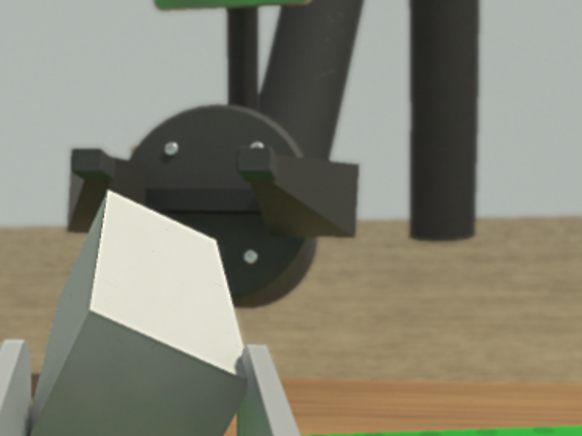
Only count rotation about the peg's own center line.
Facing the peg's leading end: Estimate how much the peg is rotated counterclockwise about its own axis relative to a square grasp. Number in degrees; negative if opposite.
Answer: 24
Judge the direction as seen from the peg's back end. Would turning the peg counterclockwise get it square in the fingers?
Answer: Yes
